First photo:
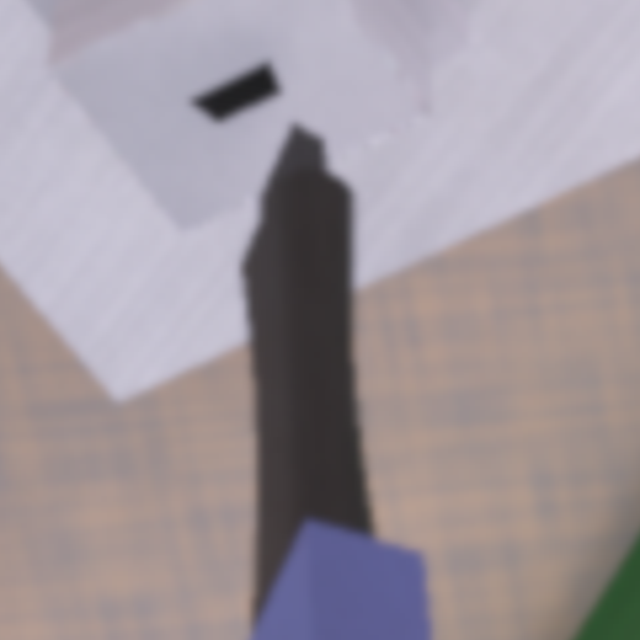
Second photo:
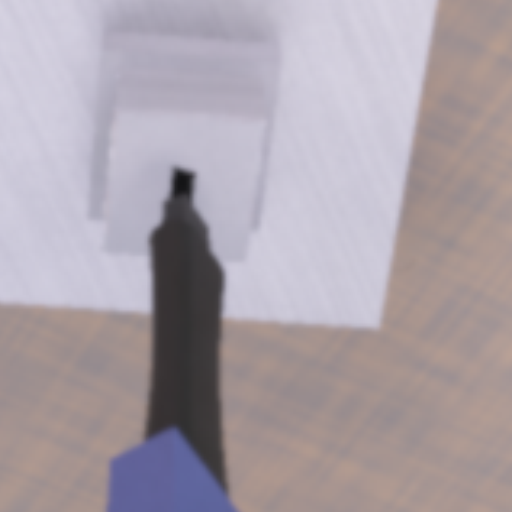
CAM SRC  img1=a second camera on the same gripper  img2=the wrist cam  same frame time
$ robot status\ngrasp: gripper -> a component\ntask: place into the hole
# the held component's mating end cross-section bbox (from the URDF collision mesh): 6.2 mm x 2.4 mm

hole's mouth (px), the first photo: [239, 94]
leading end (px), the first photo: [293, 162]
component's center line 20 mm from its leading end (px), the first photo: [305, 399]
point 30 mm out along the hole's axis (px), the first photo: [214, 460]
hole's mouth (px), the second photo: [182, 189]
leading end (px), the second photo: [187, 215]
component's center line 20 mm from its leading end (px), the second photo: [186, 356]
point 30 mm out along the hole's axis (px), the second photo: [181, 417]
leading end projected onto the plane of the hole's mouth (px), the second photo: [187, 158]
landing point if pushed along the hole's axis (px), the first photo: [297, 69]
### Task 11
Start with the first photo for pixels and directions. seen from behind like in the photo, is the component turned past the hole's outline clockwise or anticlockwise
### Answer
anticlockwise
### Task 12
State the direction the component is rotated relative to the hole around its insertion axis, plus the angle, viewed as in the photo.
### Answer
counterclockwise, 37°
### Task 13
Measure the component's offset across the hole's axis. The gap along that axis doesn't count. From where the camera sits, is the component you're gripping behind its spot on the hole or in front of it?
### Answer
In front
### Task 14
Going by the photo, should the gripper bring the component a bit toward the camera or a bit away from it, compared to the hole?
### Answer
A bit away from the camera, 2.4 mm.
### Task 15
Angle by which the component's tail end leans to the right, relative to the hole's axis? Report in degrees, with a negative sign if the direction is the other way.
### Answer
3
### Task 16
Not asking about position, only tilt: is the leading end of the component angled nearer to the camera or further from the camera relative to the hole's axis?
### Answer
further
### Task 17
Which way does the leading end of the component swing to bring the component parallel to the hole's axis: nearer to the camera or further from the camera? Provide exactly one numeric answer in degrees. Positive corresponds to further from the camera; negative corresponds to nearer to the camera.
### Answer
-3
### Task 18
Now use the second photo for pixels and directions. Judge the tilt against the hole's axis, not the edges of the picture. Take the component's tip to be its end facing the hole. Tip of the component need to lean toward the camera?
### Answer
Yes
